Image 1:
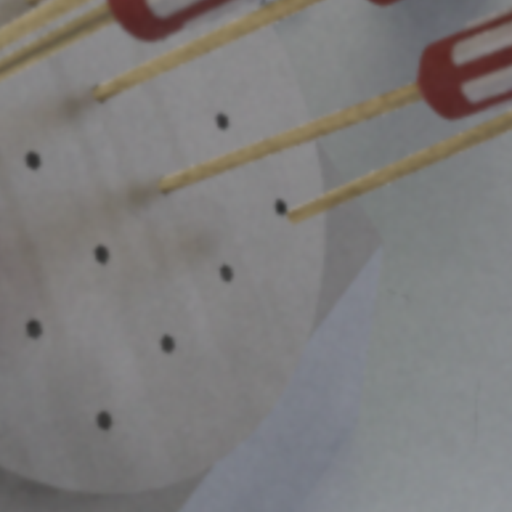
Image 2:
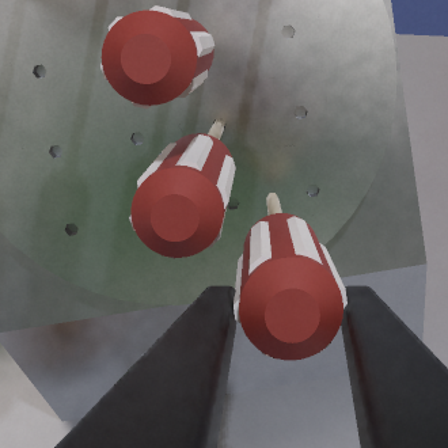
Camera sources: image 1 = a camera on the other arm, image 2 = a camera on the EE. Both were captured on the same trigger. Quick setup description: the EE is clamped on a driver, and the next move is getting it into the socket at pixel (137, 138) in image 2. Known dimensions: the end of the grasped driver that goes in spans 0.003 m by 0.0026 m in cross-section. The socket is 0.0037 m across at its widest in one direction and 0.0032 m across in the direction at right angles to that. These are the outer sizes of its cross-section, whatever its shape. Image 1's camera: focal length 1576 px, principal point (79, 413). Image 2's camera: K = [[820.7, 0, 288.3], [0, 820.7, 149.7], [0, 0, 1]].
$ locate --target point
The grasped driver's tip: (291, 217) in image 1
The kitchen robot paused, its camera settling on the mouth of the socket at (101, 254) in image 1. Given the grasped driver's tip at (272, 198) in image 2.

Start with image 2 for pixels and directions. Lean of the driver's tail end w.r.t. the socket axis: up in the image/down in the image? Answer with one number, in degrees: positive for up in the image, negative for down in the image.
+5
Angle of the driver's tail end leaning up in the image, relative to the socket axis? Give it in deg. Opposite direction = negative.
+5
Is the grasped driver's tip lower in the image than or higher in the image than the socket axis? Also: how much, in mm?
13.5 mm lower
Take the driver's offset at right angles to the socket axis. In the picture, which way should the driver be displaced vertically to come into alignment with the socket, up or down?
Up
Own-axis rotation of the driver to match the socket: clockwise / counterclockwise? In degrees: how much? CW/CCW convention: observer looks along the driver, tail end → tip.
Hard to tell from this view: probably between 4° clockwise and 24° counterclockwise. I'd look again from closer, or from another side.
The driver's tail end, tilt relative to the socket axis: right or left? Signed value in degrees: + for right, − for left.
+1
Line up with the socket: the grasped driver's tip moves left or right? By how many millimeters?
34.7 mm left
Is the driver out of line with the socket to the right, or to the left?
right
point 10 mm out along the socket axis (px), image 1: (137, 242)
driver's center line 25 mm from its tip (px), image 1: (388, 174)
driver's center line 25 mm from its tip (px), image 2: (274, 212)
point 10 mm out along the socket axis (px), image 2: (131, 143)
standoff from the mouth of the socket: 11.7 mm
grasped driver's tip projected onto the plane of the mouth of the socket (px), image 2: (271, 189)
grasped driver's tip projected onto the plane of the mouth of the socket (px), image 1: (248, 230)
